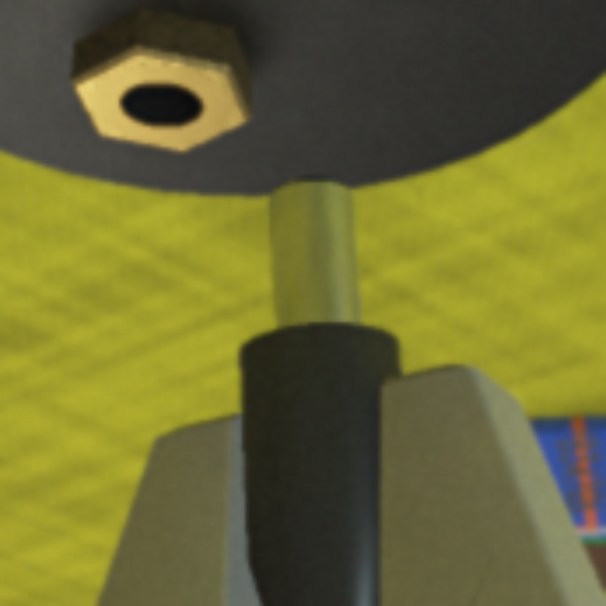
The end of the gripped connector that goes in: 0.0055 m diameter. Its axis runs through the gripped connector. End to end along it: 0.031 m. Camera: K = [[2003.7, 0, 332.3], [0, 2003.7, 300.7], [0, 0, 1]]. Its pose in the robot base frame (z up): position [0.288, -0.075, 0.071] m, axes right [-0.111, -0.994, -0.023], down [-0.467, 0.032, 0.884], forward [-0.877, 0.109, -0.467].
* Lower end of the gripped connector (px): (310, 186)
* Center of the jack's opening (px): (161, 104)
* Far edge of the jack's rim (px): (161, 127)
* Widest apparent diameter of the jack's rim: 85 px
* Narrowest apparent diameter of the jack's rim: 46 px
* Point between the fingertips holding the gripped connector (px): (332, 410)
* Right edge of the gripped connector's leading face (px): (339, 185)
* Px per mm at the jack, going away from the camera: 8.2
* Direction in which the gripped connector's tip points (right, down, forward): [-0.06, -0.94, 0.33]
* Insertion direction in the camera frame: [0.02, -0.88, 0.47]
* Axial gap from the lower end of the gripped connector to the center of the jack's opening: 7.3 mm
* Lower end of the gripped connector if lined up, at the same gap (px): (154, 198)
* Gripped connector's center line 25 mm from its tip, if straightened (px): (298, 551)
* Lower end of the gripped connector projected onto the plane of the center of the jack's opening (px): (313, 91)
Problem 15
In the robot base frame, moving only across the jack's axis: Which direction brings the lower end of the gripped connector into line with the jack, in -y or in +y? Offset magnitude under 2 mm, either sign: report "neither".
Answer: +y
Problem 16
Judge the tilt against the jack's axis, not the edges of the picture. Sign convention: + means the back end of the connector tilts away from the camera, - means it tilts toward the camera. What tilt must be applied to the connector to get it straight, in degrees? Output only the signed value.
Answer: -8.3
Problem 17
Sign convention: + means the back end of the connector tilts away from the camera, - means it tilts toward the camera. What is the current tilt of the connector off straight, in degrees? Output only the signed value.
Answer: +8.3
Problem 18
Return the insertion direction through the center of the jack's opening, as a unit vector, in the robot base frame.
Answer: [0.00, 0.00, -1.00]
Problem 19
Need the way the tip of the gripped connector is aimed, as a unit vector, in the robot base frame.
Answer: [0.16, 0.06, -0.99]
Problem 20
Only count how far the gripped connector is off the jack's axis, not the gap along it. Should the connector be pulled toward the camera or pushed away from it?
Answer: pushed
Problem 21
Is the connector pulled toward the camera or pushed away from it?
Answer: pulled
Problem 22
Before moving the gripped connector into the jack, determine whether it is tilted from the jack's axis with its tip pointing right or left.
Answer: Left
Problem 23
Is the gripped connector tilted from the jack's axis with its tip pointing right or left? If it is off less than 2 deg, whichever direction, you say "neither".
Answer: Left
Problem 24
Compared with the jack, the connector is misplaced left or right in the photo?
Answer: Right
